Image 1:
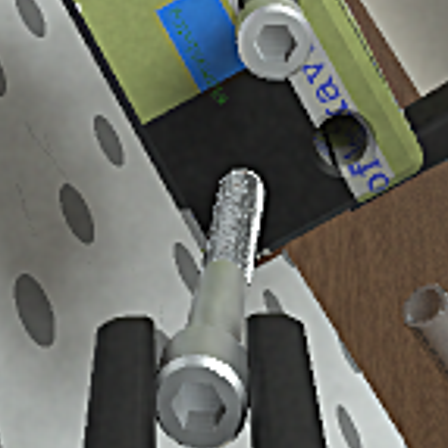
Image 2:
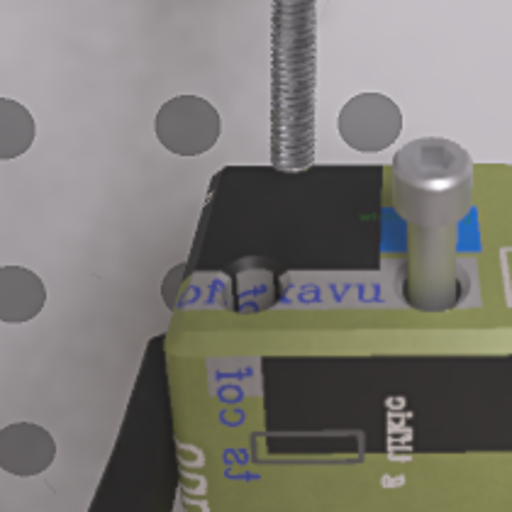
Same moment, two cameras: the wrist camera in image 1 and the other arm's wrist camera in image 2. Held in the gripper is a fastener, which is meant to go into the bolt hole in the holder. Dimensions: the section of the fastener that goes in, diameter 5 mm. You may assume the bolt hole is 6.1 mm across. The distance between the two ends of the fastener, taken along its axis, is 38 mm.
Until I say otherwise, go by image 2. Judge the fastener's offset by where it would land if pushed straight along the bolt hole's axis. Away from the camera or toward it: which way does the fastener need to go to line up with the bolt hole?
toward
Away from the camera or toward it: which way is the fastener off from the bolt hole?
away
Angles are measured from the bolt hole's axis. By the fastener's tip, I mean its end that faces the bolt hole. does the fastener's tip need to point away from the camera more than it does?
yes
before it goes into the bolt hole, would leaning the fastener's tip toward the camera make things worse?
yes
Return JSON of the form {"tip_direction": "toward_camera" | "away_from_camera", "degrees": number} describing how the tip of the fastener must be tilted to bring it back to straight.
{"tip_direction": "away_from_camera", "degrees": 7.8}
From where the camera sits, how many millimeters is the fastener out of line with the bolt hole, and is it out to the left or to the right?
4.9 mm, to the right
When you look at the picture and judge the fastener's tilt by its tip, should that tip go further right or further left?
The tip should go further right.
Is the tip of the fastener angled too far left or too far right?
Too far left
